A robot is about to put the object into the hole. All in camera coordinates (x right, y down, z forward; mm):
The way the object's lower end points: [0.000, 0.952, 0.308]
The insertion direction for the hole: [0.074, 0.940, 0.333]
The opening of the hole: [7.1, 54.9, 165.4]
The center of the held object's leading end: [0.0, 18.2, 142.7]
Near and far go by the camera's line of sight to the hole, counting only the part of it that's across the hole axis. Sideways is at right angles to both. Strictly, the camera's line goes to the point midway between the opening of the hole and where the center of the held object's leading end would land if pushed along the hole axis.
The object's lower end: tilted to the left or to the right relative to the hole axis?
left

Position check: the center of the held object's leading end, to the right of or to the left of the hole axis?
left

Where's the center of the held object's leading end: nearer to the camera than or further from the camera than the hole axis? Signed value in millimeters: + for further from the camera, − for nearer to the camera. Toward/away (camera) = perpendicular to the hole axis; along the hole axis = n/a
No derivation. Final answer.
-9.0

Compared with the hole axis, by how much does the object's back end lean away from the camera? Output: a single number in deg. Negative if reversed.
1
